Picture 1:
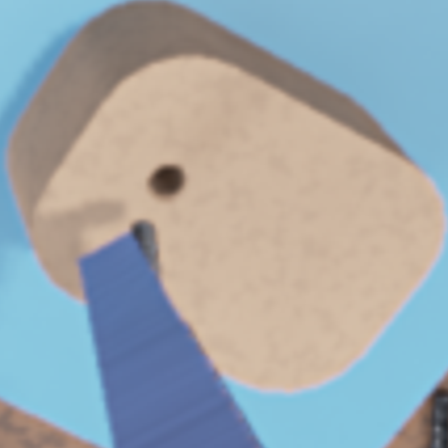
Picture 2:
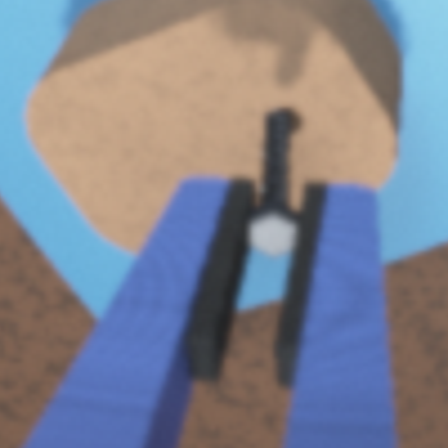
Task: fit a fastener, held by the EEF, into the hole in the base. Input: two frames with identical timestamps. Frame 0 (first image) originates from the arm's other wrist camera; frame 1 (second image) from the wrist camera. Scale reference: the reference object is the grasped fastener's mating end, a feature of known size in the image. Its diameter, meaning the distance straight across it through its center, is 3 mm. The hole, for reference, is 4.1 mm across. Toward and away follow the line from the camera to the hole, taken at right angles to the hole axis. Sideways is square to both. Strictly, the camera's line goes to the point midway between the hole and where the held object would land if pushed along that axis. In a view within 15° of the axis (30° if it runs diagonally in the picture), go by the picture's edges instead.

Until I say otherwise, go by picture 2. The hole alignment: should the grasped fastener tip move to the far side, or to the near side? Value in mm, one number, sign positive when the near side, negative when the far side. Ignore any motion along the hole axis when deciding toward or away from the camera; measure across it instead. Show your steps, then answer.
Picture 2: tip at (277, 119), hole at (285, 123)
Picture 1: tip at (142, 230), hole at (168, 182)
Let g be the gap along the axis, d the offset away from picture 2's camera, and s the offset to the right in picture 2
s ≈ -1.0 mm
In picture 2 it looks -0.2 mm out along the axis: 0.56 g + 0.83 d = -0.2
In picture 1 it looks -4.9 mm across the axis (right is positive): 0.98 d + 0.2 s = -4.9
Solving: g = 6.8 mm, d = -4.8 mm
Final answer: -4.8
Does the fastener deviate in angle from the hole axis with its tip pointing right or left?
left
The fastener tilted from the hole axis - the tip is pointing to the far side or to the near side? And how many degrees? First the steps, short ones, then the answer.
Tip at (277, 119)
20 mm back along its center line: (274, 202)
If it were straight, that would be at (251, 223)
The difference has a component of 23.5 px to the near side
At about 7.47 px/mm, that's 23.5 / 7.47 = 3.1 mm
Its tail end leans asin(3.1 / 20) = 9° that way, so its tip points to the far side
Final answer: 9 degrees to the far side
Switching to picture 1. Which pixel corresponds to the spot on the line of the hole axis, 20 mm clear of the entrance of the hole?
(216, 269)
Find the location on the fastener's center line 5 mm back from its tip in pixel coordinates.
(144, 251)
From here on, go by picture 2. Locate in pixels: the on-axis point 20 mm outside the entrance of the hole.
(261, 220)
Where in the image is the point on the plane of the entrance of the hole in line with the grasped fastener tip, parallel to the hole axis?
(284, 90)
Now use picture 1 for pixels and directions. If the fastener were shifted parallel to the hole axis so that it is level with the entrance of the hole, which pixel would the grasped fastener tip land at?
(128, 203)
